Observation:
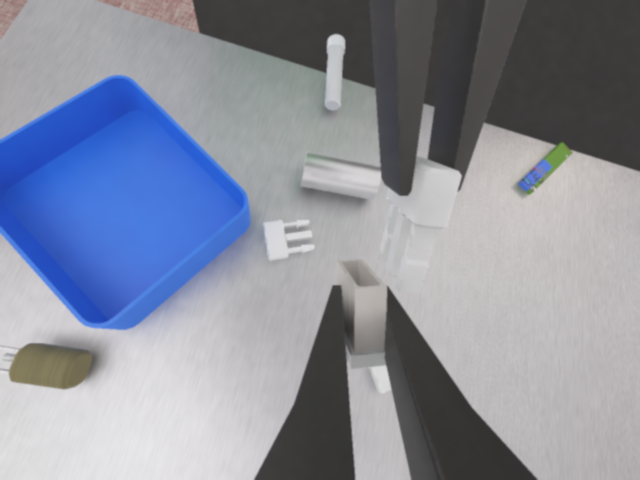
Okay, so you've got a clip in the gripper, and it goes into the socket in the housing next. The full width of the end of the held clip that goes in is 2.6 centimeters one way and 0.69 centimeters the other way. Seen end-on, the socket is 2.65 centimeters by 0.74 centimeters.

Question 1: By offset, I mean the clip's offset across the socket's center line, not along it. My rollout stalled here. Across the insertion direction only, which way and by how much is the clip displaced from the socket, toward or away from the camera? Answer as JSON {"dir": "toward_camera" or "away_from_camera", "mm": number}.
{"dir": "toward_camera", "mm": 6.4}
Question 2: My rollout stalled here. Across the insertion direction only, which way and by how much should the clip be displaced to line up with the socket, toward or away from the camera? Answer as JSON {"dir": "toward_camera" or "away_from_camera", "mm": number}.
{"dir": "away_from_camera", "mm": 6.4}
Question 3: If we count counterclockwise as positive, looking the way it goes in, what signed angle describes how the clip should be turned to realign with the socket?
3°
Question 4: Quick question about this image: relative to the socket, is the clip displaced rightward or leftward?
It's displaced rightward.
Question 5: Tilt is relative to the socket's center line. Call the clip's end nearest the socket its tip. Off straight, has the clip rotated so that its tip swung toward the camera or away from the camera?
Away from the camera
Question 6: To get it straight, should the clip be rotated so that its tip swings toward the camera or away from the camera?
Toward the camera
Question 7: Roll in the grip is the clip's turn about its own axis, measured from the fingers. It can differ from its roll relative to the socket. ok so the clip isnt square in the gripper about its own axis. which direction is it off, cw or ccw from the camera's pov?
cw
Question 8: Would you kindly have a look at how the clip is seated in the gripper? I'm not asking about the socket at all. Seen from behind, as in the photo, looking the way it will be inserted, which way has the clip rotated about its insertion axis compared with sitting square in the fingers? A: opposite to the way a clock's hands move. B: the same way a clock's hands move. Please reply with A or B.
B
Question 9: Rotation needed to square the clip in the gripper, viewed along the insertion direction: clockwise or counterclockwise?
Counterclockwise
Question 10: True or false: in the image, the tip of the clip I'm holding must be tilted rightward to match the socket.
True
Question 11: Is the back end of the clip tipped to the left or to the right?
right
